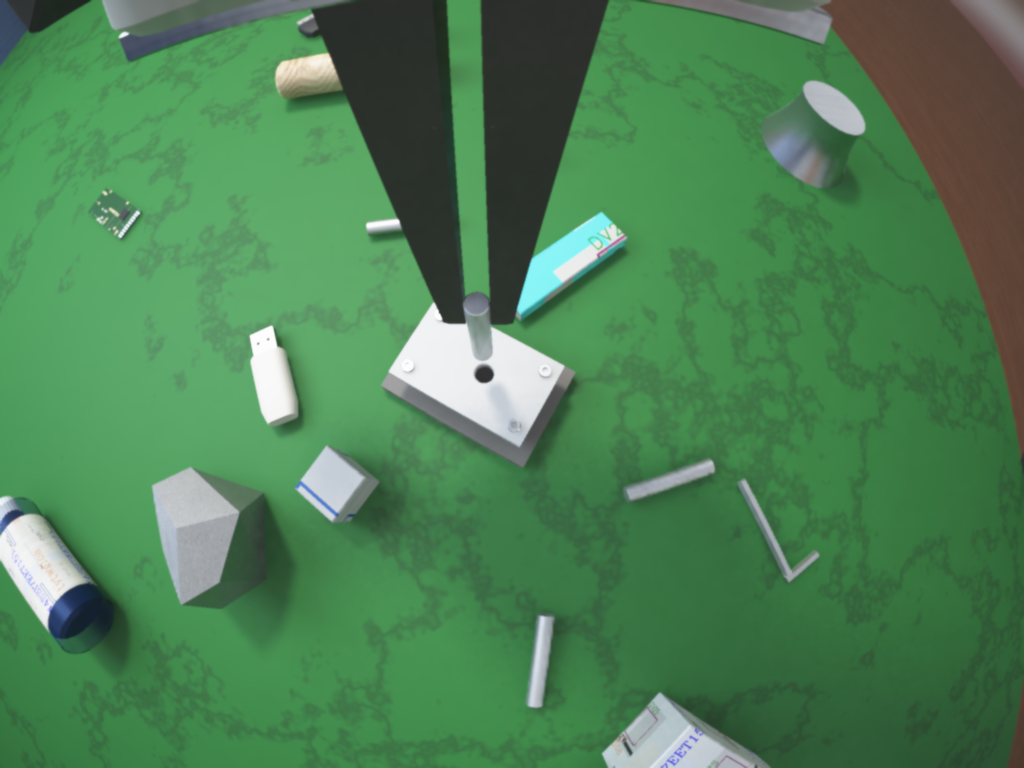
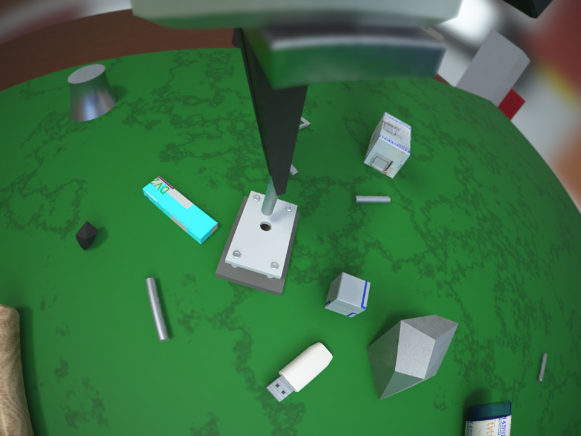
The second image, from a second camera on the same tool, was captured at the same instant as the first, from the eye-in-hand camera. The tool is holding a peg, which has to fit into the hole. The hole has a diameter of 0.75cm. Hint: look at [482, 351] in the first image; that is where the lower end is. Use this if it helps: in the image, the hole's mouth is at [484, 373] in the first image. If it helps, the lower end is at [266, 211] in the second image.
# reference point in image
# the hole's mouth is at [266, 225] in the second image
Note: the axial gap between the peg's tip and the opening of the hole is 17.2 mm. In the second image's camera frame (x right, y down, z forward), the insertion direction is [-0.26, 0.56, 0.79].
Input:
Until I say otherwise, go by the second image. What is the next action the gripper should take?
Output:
Shift the peg 2.3 mm right and 1.4 mm away from the camera. Then slide it straight in.
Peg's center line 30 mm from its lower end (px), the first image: [478, 317]
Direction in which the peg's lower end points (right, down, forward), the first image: [-0.01, 0.26, 0.97]
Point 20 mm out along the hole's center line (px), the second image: [271, 207]
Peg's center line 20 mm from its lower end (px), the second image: [273, 190]
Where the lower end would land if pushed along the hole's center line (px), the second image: [262, 226]
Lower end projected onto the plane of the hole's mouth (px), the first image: [484, 366]
